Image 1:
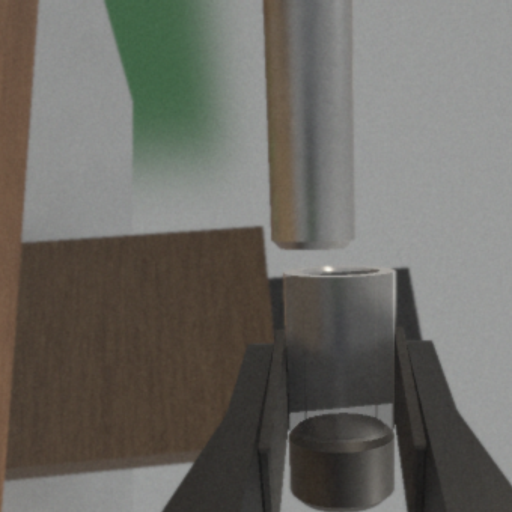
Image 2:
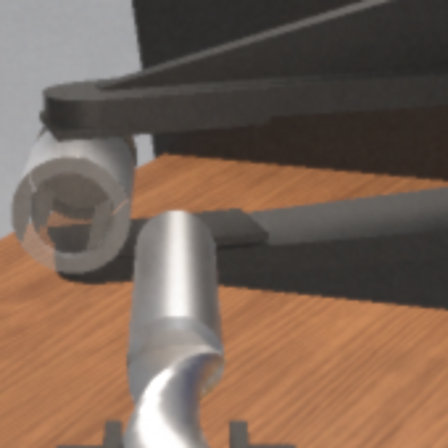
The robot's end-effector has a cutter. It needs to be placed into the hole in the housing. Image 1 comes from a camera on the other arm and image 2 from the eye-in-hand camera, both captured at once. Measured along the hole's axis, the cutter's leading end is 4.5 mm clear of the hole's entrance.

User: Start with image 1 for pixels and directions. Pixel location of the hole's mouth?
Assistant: (339, 271)
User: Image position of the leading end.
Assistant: (313, 247)
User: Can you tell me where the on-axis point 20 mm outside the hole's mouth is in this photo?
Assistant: (337, 130)
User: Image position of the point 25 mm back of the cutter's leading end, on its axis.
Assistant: (308, 38)
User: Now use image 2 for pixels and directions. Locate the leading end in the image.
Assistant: (175, 246)
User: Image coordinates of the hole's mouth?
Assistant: (71, 216)
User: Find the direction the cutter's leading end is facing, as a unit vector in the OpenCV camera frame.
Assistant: [-0.01, -0.45, 0.89]
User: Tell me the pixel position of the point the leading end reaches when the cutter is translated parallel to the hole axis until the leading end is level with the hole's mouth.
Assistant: (175, 236)
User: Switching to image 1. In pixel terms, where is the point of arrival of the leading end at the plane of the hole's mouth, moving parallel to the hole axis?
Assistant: (314, 282)
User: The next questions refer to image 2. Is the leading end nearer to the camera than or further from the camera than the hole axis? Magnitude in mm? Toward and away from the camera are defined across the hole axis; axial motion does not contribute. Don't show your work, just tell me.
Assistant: Further, 1 mm
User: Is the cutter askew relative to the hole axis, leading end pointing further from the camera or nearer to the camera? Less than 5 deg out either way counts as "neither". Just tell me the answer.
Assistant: neither
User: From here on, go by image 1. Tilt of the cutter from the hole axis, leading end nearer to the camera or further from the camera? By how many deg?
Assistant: 0 deg
